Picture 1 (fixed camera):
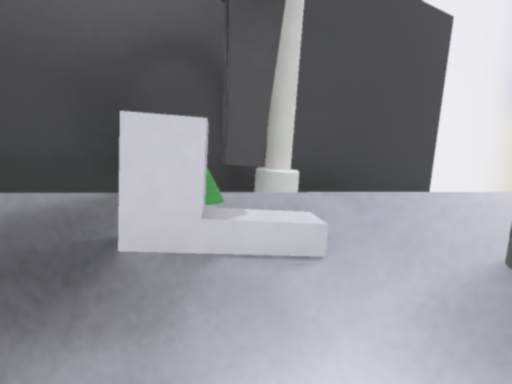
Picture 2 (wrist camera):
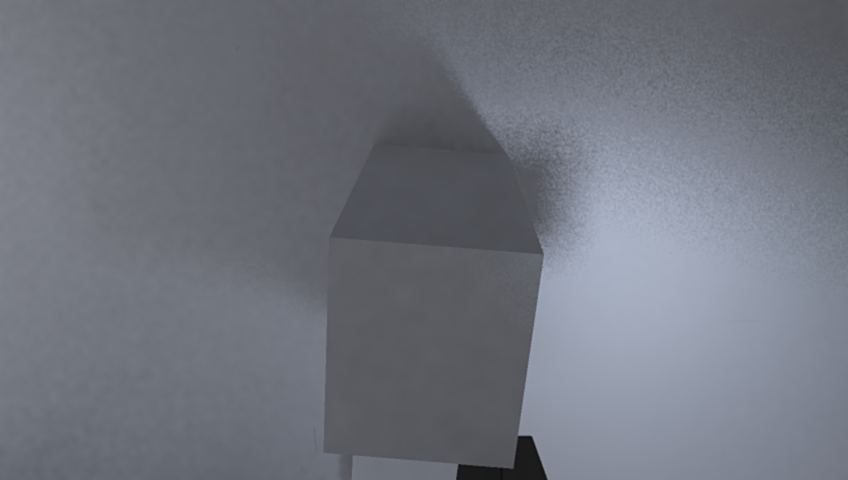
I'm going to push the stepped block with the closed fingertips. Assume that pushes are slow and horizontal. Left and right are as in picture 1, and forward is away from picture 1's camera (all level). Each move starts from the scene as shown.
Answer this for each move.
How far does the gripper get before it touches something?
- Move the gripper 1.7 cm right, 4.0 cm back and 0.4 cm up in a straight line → All the way
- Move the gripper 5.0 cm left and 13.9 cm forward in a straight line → About 12.1 cm
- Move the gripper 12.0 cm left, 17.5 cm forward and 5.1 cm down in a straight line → About 11.7 cm
